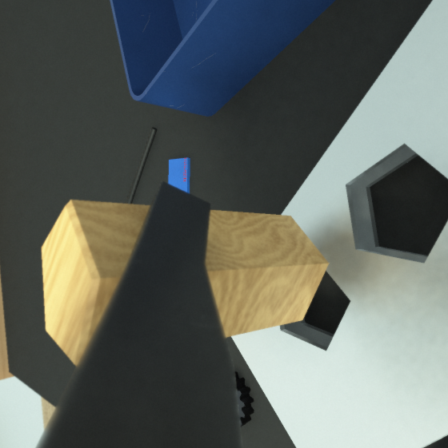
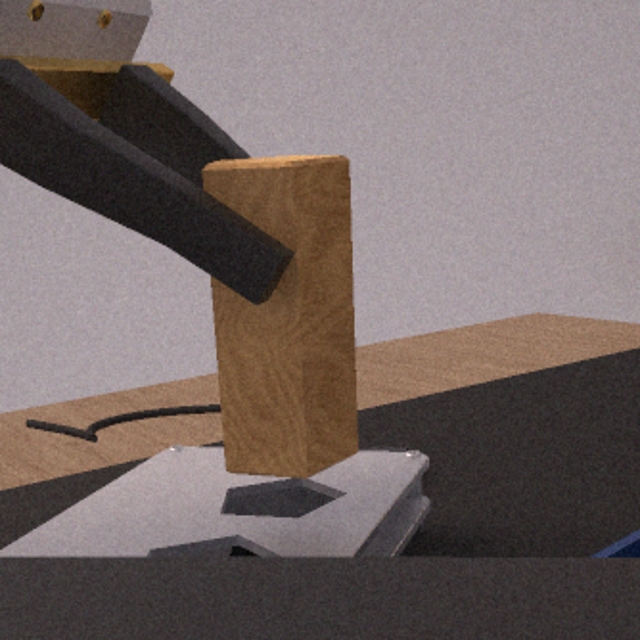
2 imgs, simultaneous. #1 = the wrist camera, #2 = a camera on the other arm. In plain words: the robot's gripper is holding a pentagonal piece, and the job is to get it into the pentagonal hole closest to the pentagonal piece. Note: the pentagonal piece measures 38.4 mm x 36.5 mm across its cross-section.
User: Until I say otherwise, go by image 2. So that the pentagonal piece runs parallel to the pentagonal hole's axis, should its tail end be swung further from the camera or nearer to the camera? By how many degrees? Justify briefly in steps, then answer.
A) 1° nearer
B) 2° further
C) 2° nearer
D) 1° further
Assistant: If it were straight, the pentagonal piece would be seen about 74° from end-on
It's seen about 72° from end-on
Its tail end leans 74 - 72 = 2° nearer to the camera, so its tip points further from the camera
Final answer: B
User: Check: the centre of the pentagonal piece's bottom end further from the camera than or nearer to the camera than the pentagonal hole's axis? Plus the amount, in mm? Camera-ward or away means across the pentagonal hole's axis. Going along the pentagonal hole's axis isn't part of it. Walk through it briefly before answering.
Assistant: Image 2: tip at (287, 458), pentagonal hole at (279, 497)
Image 1: tip at (285, 268), pentagonal hole at (306, 302)
Let g be the gap along the axis, d the offset away from image 2's camera, and s the offset to the right in image 2
s ≈ 3.3 mm
In image 2 it looks 10.9 mm out along the axis: 0.95 g + 0.31 d = 10.9
In image 1 it looks -14.1 mm across the axis (down is positive): 0.74 d - 0.67 s = -14.1
Solving: g = 16.7 mm, d = -16.1 mm
Final answer: Nearer, 16.1 mm
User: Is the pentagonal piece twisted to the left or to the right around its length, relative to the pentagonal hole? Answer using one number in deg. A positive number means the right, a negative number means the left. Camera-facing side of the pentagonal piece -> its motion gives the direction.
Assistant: 0
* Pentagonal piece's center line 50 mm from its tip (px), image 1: (173, 276)
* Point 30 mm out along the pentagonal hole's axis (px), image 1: (256, 315)
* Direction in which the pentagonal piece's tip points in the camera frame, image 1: [0.75, -0.01, 0.67]
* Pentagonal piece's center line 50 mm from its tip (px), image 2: (277, 280)
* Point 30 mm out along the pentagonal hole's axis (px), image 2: (271, 401)
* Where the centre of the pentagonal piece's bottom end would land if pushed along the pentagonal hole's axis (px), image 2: (291, 513)
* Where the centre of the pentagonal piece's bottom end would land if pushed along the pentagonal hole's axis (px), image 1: (312, 264)
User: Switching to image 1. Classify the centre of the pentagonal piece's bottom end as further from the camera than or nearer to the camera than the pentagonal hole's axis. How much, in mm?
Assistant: Nearer, 7.2 mm
